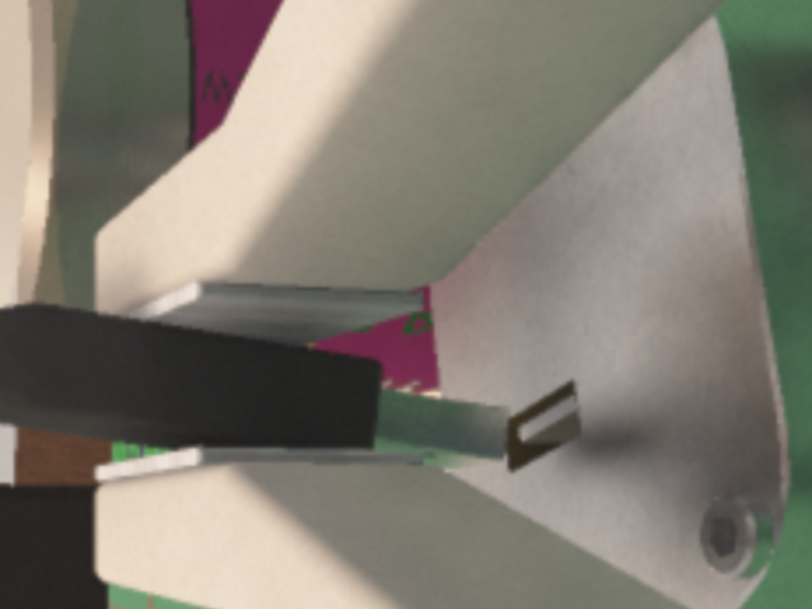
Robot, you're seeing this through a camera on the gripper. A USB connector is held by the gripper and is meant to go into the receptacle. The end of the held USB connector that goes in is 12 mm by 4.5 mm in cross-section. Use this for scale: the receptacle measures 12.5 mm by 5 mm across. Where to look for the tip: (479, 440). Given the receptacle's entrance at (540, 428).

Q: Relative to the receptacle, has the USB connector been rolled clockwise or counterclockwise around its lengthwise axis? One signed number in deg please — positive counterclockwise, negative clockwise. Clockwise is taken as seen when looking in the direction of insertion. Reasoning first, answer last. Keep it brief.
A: Across its tip, its midline runs from (476, 466) to (483, 414)
Matched to the receptacle, that would run from (478, 465) to (480, 416)
So it's rolled about 13° clockwise
Final answer: -13

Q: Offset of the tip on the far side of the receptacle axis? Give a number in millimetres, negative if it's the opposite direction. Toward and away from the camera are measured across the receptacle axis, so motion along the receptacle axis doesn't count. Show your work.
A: Tip at (479, 440), receptacle at (540, 428)
Gap along the axis ≈ 6.0 mm
Pushed straight in, it lands at (542, 441)
Its miss has a component of 1.9 px towards the camera
Scale that way ≈ 5.98 px/mm
Offset = 1.9 / 5.98 = 0.3 mm
Final answer: -0.3

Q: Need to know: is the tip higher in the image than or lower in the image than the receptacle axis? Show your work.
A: Tip at (479, 440), receptacle at (540, 428)
Gap along the axis ≈ 6.0 mm
Pushed straight in, it lands at (542, 441)
Its miss has a component of 13.4 px down in the image
Scale that way ≈ 11.46 px/mm
Offset = 13.4 / 11.46 = 1.2 mm
Final answer: lower

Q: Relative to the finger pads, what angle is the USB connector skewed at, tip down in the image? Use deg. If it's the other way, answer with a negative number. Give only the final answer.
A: 8

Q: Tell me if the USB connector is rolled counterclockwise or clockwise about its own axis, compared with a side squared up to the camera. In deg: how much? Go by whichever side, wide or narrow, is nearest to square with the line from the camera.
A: counterclockwise, 8 deg

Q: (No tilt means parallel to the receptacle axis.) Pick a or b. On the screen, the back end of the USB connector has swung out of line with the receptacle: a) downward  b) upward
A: b

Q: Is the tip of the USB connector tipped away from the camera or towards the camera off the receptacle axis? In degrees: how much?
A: towards, 6 deg

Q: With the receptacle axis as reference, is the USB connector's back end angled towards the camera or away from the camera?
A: away

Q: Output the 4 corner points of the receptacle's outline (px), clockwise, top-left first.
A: (502, 422), (574, 377), (582, 434), (509, 475)

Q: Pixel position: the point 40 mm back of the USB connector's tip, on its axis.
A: (25, 367)

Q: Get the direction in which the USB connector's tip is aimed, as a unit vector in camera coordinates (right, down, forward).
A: [0.98, 0.14, 0.16]
